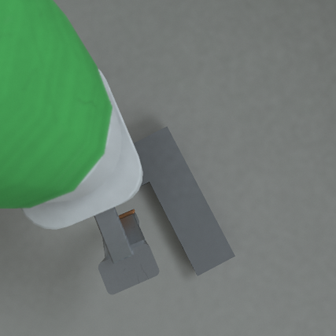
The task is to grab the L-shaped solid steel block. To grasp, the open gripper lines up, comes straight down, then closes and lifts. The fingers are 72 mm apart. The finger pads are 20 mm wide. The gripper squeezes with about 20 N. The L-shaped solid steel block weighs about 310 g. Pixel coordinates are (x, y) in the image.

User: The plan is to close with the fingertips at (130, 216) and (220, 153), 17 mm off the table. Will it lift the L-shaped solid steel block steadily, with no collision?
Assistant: No
